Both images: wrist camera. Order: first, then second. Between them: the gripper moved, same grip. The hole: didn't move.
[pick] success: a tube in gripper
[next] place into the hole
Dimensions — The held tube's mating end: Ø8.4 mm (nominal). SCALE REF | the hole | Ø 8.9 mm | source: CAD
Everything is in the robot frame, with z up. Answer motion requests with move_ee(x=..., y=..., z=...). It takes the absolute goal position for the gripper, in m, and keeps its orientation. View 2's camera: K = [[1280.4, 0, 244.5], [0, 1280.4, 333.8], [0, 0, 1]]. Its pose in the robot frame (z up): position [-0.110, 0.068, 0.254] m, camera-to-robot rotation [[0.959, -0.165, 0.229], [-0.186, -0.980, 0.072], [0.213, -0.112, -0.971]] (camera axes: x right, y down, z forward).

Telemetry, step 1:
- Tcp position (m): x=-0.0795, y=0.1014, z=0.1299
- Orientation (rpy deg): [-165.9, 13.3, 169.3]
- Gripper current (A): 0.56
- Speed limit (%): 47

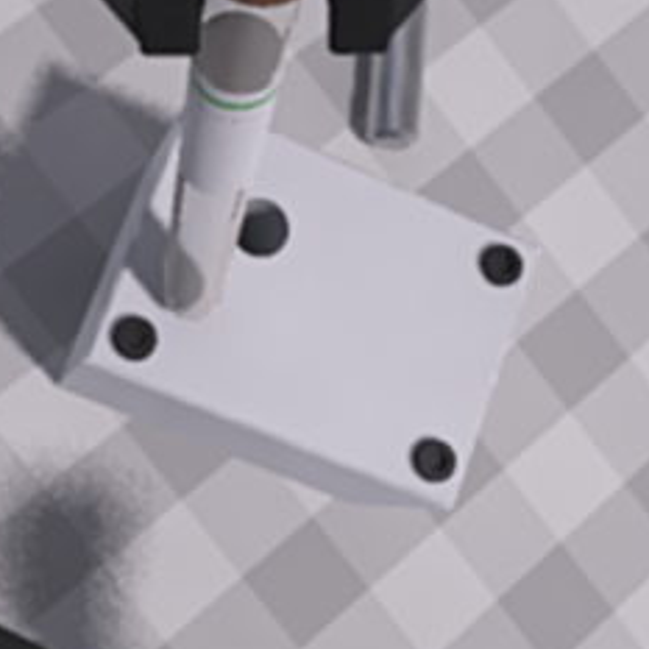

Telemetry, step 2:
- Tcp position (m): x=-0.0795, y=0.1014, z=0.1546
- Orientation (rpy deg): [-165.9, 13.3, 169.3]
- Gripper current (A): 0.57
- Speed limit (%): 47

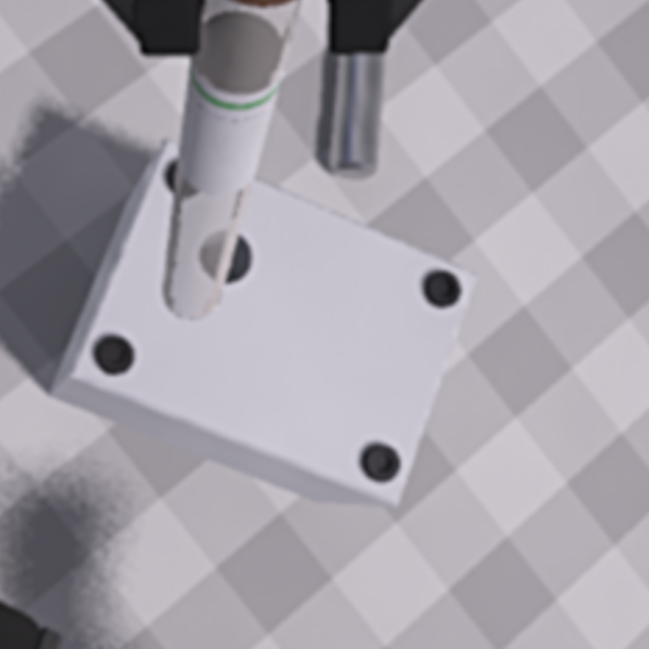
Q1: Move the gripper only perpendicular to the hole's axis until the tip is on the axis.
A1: move_ee(x=-0.0671, y=0.1096, z=0.1546)
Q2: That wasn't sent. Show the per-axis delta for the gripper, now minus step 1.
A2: x=0.0000, y=0.0000, z=0.0247
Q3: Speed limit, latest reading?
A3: 47%
